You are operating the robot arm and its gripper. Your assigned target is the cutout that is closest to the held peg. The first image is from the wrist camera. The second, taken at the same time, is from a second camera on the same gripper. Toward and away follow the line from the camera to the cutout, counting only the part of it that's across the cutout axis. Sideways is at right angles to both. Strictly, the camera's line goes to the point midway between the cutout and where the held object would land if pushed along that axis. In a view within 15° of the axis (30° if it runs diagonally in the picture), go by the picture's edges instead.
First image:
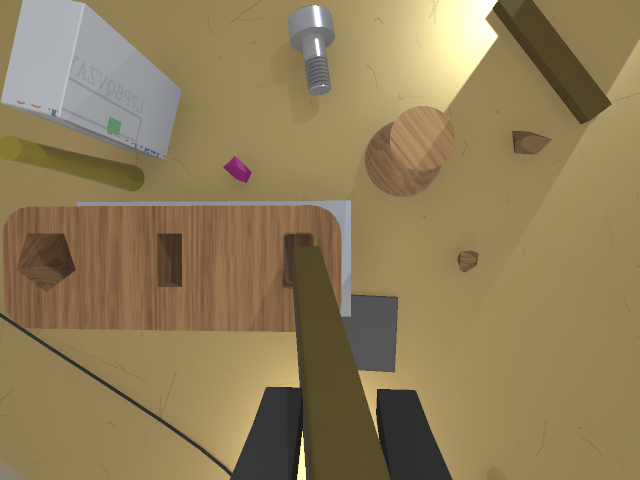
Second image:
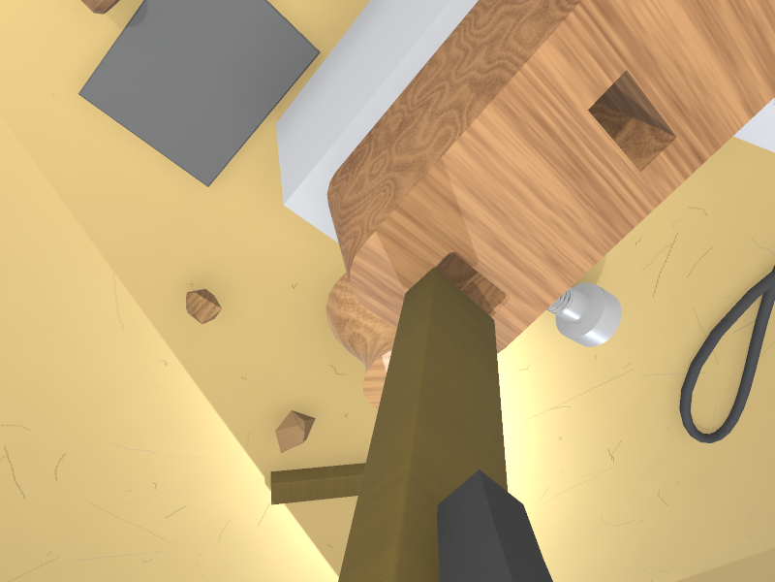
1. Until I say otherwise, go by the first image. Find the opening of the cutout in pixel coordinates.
[297, 260]
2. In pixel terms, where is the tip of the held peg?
[306, 270]
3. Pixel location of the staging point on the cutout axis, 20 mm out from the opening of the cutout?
[290, 266]
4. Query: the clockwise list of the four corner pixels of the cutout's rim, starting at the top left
[283, 234], [312, 234], [312, 287], [283, 286]
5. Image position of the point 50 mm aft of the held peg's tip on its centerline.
[322, 368]
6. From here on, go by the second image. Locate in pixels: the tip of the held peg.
[449, 308]
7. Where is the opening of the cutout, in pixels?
[465, 292]
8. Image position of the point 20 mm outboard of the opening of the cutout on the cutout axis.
[498, 347]
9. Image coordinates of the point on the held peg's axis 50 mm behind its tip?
[437, 489]
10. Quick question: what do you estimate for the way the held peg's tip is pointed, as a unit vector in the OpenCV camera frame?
[0.13, -0.45, 0.88]
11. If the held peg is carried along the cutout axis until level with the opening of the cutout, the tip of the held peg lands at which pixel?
[443, 297]
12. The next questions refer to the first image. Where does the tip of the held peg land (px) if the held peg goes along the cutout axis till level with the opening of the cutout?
[307, 269]
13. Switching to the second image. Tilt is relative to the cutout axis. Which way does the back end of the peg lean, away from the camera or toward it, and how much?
Toward the camera, 14 degrees.
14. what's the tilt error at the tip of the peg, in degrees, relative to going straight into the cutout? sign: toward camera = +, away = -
-14°
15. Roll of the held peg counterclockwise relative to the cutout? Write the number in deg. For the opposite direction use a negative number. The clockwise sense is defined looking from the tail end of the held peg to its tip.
0
